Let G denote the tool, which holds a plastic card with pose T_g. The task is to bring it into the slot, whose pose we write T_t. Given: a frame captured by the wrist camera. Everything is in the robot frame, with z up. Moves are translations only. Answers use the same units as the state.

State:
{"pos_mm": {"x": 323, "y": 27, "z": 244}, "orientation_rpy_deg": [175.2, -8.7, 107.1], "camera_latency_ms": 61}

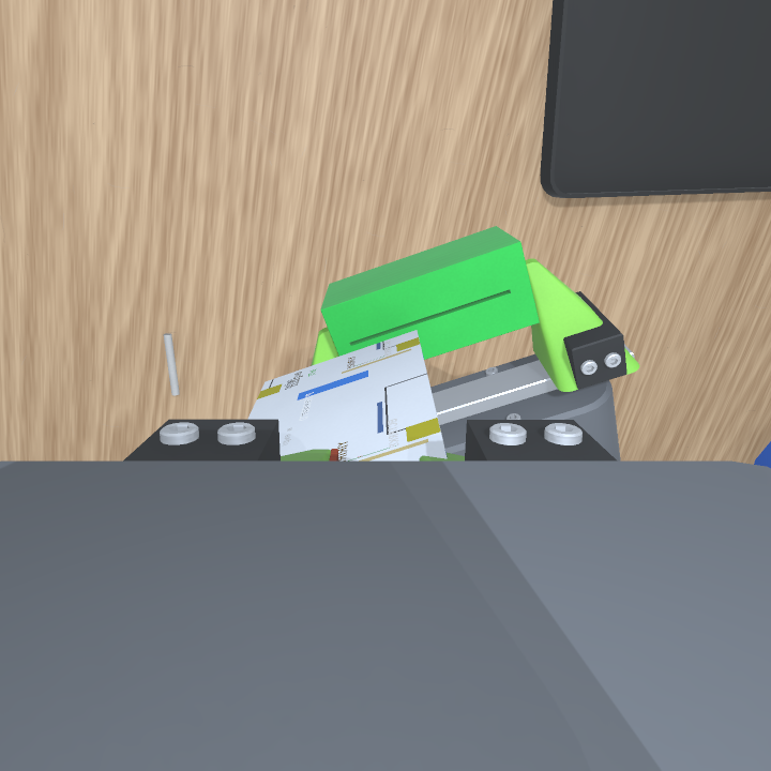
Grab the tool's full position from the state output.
{"x": 323, "y": 27, "z": 244}
